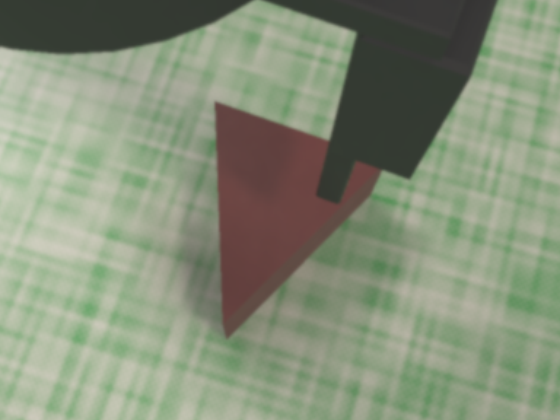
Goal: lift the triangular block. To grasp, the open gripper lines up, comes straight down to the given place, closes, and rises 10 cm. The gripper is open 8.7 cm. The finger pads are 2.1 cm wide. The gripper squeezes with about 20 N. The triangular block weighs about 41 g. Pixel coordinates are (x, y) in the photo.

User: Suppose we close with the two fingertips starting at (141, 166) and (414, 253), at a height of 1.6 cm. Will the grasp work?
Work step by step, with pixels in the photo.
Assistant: Way in: clear.
The fingers overlap it by 1.2 cm from their tips.
Width at the pads: 4.3 cm
Once gripped, the pads press on it about 25° from head-on.
Weight: about 41 g
Center of mass: (273, 208), 0.1 cm horizontally from the middle of where it's gripped
The pads can hold that.
Answer: Yes.
